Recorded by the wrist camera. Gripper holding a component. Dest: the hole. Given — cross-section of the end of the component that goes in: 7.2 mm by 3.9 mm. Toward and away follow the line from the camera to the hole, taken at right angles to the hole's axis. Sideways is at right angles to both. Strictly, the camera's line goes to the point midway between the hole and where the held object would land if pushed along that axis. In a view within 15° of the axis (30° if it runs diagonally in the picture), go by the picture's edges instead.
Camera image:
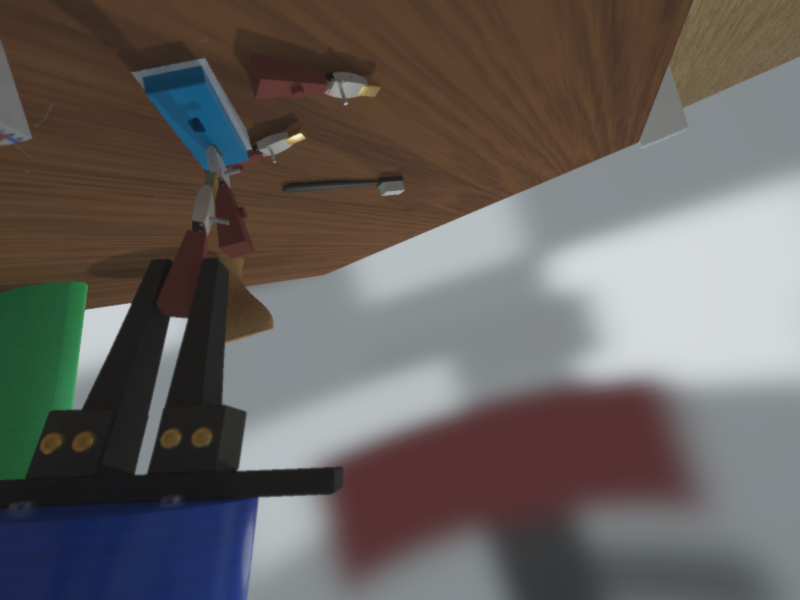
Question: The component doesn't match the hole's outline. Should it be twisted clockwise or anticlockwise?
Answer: anticlockwise

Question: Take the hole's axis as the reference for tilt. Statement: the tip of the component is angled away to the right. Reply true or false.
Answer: true

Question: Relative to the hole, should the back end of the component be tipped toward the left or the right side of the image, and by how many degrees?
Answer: Toward the right side, 19 degrees

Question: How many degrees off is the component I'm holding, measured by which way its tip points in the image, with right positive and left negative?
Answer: 19°

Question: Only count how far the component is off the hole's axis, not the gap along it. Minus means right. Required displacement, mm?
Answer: 1.4 mm

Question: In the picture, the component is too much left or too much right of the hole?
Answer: Too much right

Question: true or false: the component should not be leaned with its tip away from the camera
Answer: true

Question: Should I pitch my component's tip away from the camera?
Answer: No.
